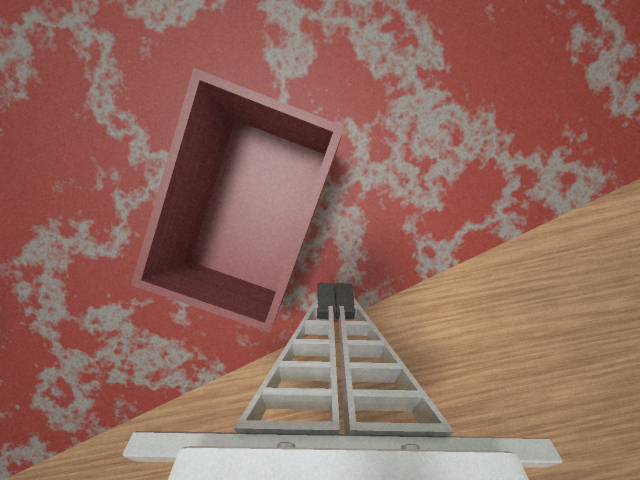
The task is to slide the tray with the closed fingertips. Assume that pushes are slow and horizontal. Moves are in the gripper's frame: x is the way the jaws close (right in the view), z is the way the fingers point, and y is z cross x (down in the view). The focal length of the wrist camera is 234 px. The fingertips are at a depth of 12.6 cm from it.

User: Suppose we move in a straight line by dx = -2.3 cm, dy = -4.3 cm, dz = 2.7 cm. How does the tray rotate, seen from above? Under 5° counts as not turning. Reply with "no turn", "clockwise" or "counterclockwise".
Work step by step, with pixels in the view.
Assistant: The push goes from [334, 286] to [293, 190].
In the view, it goes mostly up.
The center of mass is at [251, 209]. Projected to the push's height, it's at [241, 208].
The push's line passes right of the center of mass.
Pushing up, right of the center of mass, turns it counterclockwise.
Answer: counterclockwise

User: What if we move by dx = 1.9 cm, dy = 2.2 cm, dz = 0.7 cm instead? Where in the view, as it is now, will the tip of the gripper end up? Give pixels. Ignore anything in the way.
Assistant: [361, 301]

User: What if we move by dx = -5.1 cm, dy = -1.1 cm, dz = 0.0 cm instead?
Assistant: [236, 270]
